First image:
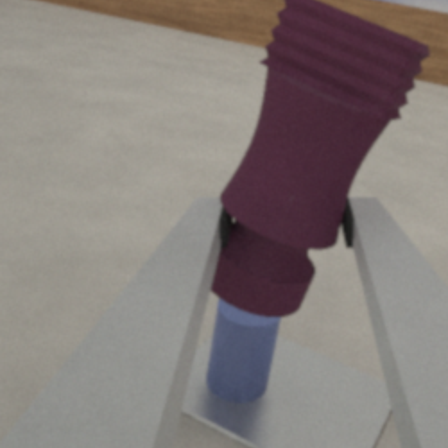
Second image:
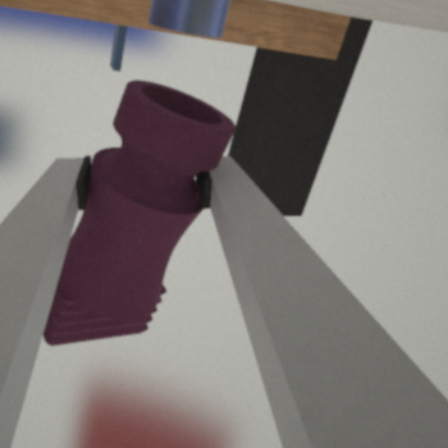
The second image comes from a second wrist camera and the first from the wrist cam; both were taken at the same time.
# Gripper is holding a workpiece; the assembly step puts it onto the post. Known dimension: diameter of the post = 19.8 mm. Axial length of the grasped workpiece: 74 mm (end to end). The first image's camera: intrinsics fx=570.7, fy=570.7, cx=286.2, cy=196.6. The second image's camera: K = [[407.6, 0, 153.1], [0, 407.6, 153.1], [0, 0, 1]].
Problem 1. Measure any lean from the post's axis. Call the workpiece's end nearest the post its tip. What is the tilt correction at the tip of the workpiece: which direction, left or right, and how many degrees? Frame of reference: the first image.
Right, 11°
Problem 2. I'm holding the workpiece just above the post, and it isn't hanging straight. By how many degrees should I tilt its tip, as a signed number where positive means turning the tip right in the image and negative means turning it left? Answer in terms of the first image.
11°
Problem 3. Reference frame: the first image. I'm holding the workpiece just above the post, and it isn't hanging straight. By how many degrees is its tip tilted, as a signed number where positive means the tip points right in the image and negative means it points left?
-11°
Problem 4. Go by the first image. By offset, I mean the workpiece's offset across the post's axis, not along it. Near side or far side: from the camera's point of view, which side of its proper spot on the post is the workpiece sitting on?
Near side
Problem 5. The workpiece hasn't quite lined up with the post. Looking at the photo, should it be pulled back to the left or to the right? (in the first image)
It should be pulled back to the right.
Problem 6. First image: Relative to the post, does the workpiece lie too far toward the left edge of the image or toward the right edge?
It lies too far toward the left edge.
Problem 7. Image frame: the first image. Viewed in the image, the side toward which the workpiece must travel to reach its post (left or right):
Right
